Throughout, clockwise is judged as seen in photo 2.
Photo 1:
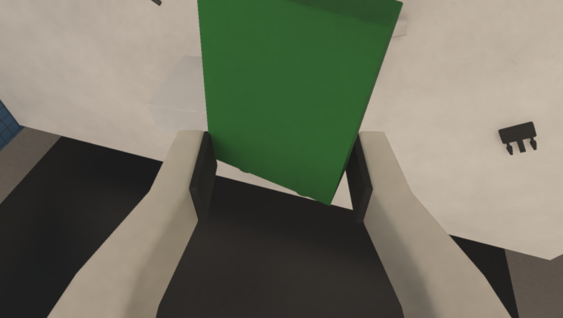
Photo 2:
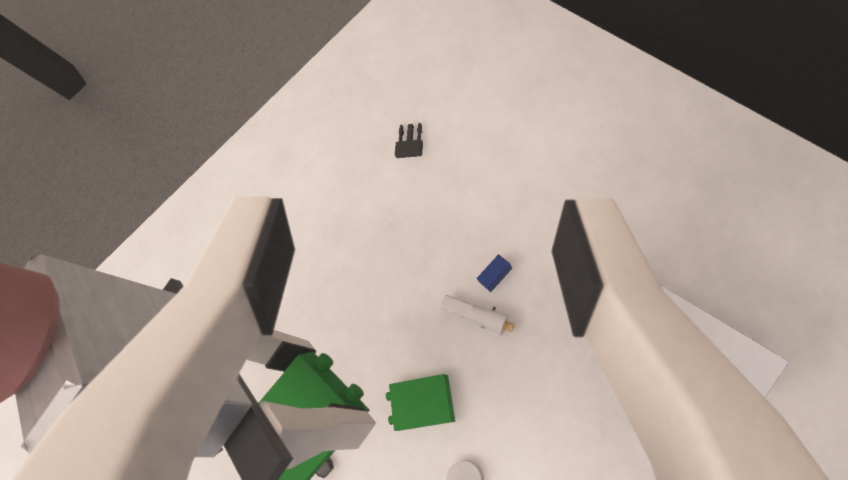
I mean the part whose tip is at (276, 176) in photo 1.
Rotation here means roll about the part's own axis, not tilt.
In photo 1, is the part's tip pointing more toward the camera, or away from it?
away
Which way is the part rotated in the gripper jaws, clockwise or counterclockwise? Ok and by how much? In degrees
counterclockwise, 24°
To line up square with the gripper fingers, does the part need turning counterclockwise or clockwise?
clockwise
